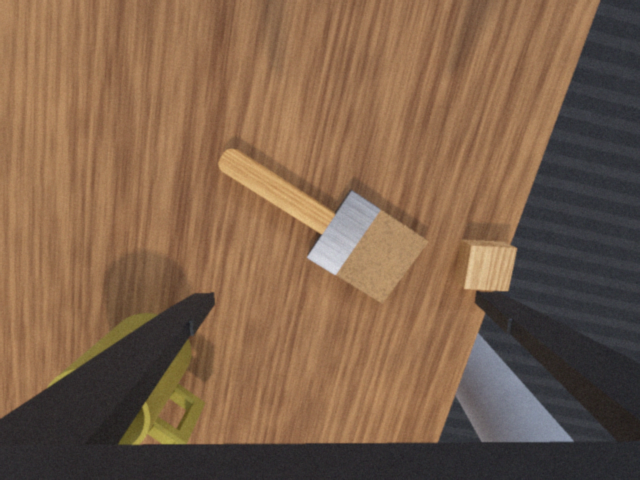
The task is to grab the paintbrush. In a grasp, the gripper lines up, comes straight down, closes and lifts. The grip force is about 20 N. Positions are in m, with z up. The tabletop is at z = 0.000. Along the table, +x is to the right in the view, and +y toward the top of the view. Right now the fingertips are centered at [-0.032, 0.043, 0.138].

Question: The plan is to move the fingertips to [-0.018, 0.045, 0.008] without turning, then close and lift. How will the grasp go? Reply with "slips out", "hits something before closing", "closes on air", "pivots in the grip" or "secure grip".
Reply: secure grip
